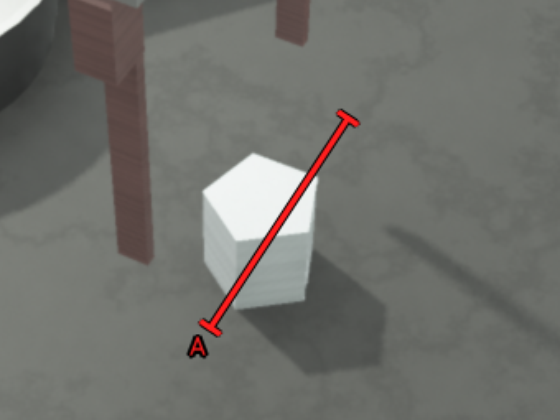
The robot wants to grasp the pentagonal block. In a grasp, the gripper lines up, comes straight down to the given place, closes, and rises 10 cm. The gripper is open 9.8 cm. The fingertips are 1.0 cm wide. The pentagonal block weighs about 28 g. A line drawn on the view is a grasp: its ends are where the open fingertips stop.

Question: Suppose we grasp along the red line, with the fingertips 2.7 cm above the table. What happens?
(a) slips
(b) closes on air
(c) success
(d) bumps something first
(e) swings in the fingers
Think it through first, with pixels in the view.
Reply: Open fingertips: [210, 327] and [347, 118]
Way in: clear.
The fingers overlap it by 0.8 cm from their tips.
Width at the pads: 3.2 cm
Once gripped, the pads press on it about 20° from head-on.
Weight: about 28 g
Center of mass: [262, 234], 0.6 cm horizontally from the middle of where it's gripped
The pads can hold that.
Answer: c
